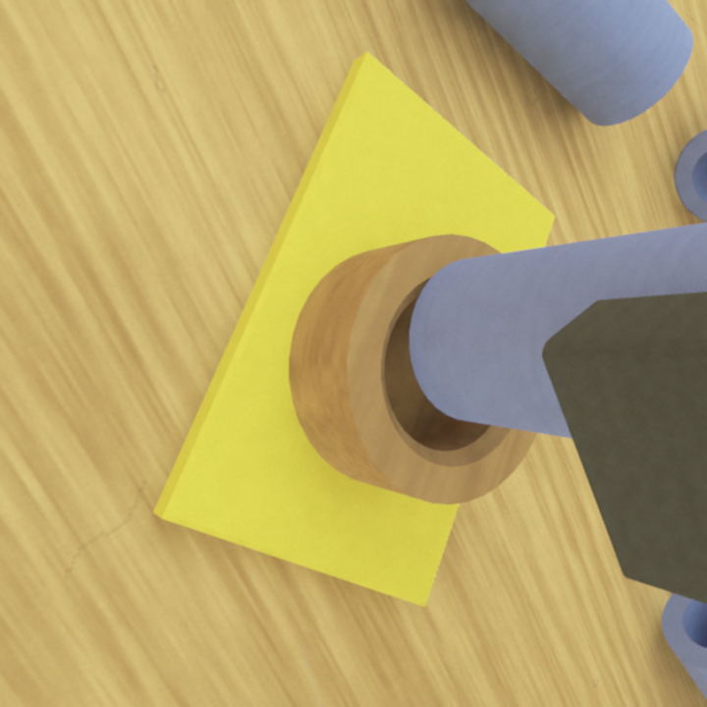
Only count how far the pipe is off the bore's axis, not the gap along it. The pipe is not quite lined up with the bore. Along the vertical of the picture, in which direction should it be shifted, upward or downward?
Downward
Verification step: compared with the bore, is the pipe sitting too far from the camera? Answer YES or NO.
YES
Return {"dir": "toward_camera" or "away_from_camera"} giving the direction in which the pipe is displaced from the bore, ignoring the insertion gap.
{"dir": "away_from_camera"}
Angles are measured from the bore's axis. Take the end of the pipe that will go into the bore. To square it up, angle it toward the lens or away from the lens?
Toward the lens
